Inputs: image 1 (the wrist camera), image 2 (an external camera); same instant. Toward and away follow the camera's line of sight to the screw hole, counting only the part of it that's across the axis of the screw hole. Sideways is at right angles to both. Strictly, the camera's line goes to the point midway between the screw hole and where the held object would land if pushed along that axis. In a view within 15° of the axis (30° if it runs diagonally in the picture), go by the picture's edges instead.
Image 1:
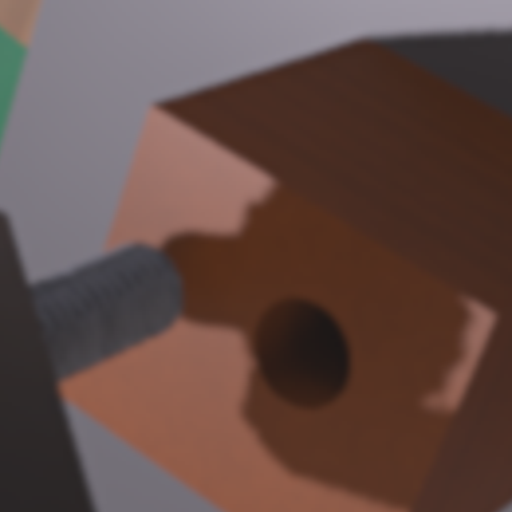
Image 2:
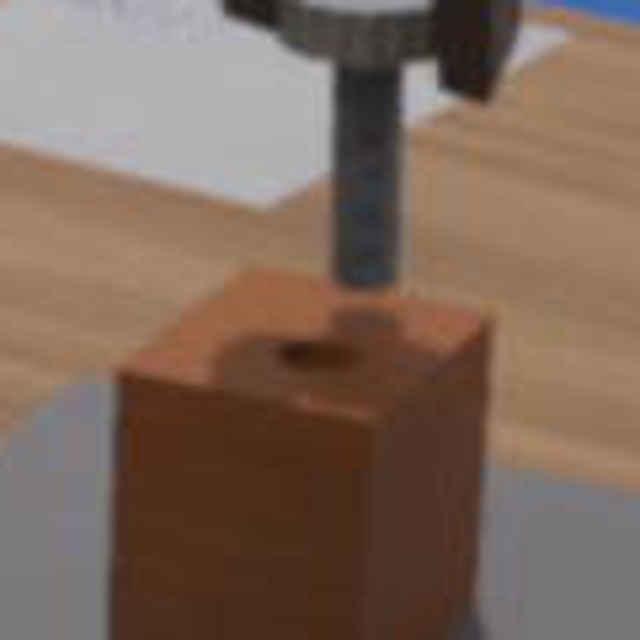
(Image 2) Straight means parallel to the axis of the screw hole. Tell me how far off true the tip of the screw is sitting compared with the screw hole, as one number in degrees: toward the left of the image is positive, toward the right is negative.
-2°
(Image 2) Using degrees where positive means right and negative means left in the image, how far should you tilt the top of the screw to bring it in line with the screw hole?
2°
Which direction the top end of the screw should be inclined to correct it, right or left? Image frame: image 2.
It should be inclined to the right.
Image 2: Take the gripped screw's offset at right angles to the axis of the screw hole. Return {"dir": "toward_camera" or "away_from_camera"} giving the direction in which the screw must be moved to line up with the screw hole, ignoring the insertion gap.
{"dir": "toward_camera"}
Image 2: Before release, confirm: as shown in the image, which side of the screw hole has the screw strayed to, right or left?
Right
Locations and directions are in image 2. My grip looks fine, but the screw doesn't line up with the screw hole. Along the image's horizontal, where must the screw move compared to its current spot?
To the left of it.
